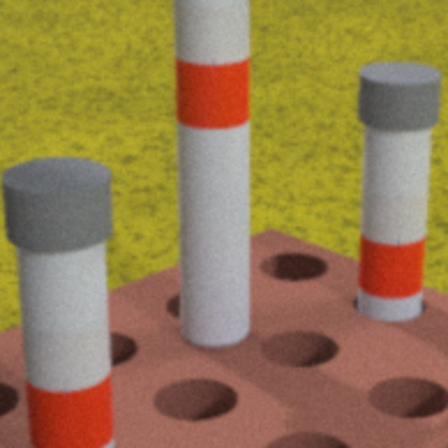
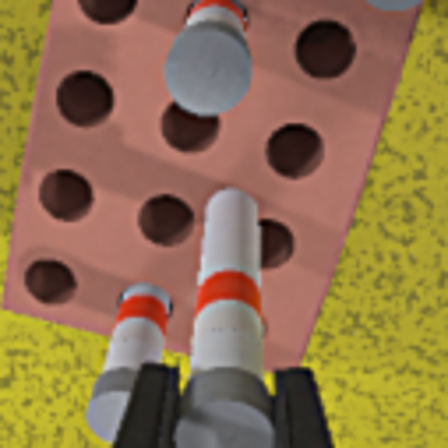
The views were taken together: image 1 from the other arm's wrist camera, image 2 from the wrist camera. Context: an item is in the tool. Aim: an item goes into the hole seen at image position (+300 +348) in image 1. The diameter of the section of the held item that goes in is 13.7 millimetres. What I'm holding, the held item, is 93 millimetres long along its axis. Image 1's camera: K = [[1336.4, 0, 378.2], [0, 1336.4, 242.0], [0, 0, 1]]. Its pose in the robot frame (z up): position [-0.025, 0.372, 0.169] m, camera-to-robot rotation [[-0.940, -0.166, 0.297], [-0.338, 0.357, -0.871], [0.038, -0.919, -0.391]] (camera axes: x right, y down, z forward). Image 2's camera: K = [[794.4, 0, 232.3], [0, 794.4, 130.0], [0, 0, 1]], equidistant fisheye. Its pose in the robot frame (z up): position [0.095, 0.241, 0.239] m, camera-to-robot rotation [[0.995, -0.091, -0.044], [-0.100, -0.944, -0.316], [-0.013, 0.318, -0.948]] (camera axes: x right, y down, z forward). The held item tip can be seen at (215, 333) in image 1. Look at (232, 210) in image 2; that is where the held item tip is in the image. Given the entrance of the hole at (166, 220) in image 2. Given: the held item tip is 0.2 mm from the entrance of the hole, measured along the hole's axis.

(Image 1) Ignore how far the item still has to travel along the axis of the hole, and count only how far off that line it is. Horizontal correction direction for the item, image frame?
right
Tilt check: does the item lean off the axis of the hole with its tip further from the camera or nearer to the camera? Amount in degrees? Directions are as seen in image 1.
0.0 degrees
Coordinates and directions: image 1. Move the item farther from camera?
No
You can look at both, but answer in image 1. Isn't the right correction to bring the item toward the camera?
Yes
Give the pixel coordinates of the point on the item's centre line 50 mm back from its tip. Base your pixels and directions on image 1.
(212, 97)
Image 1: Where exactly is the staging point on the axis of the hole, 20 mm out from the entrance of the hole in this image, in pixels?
(301, 256)
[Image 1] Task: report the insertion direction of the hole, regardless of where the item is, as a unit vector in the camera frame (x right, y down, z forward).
[-0.04, 0.92, 0.39]
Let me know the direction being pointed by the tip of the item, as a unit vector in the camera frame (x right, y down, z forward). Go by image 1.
[-0.04, 0.92, 0.39]
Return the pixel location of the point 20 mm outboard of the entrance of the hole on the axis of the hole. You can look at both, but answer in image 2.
(159, 254)
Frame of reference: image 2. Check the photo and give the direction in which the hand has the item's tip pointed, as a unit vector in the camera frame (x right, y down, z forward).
[0.01, -0.32, 0.95]
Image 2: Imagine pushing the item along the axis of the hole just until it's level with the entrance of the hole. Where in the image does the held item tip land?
(232, 210)
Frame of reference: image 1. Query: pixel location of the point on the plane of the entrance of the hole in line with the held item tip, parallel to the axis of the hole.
(215, 334)
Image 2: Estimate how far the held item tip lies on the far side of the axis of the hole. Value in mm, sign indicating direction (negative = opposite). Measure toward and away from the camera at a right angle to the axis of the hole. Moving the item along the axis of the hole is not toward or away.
-5.5
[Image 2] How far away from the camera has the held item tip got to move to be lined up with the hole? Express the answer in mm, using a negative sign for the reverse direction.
+5.5
